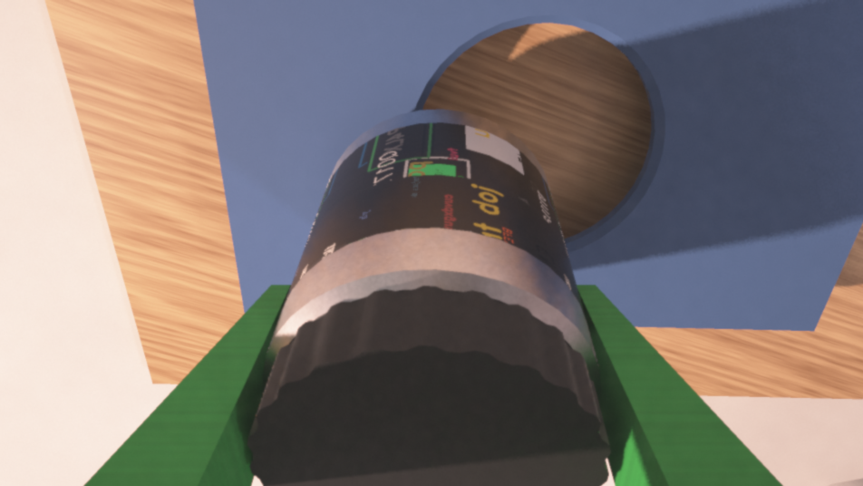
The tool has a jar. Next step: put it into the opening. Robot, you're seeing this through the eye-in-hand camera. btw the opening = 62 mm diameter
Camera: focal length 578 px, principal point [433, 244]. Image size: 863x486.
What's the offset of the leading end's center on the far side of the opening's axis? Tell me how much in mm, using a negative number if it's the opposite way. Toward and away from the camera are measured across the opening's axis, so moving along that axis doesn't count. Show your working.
Leading end at [438, 212], opening at [535, 150]
Gap along the axis ≈ 5.4 mm
Pushed straight in, it lands at [438, 203]
Its miss has a component of 30.9 px away from the camera
Scale that way ≈ 3.47 px/mm
Offset = 30.9 / 3.47 = 8.9 mm
Answer: +8.9
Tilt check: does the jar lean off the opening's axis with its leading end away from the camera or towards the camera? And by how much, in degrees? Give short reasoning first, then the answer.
If it were straight, the jar would be seen about 26° from end-on
It's seen about 32° from end-on
Its back end leans 32 - 26 = 6° away from the camera, so its leading end points towards the camera
Answer: Towards, 6°
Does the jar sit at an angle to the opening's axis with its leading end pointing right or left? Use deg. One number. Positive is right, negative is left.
+3
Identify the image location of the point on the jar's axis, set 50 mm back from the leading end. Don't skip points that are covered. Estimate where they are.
[432, 349]
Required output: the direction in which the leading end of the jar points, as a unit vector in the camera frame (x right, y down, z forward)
[0.03, -0.58, 0.82]
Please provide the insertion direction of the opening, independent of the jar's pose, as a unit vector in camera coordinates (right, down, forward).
[0.00, -0.49, 0.87]
